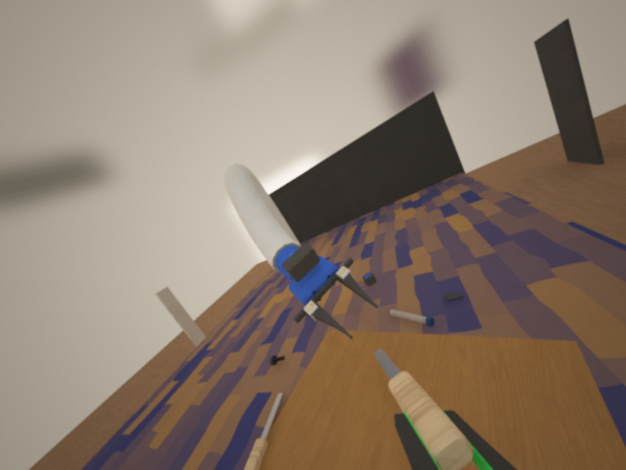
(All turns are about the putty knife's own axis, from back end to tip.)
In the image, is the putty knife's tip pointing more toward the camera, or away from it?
away

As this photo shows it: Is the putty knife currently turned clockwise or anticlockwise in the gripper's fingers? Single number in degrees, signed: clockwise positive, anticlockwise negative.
-31

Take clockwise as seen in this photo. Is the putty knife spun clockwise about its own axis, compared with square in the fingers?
no

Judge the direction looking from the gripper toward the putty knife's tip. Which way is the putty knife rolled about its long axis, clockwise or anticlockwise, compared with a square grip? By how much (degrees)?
anticlockwise, 31 deg

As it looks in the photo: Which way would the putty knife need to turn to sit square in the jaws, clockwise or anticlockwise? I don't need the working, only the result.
clockwise
